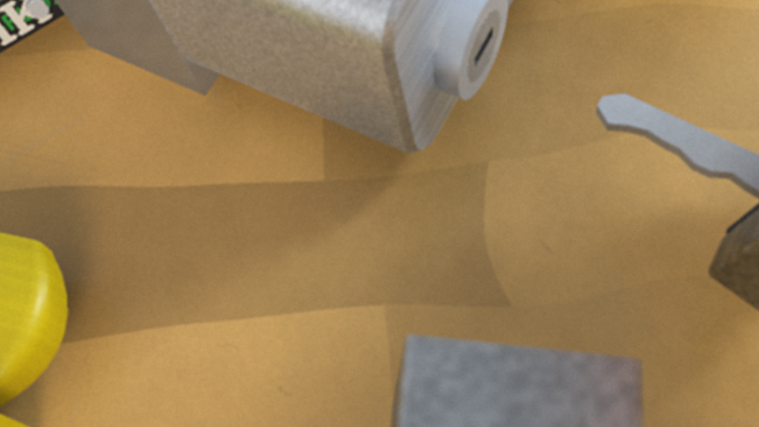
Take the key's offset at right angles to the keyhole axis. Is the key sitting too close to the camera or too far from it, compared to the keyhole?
Too close

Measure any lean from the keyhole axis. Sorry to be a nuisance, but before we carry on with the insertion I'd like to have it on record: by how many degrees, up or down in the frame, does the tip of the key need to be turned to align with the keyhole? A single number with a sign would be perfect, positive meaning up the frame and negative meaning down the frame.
-3°

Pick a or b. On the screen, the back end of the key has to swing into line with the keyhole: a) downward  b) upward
b

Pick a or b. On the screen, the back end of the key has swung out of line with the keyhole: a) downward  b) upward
a

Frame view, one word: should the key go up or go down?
up

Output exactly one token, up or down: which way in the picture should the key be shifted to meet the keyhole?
up
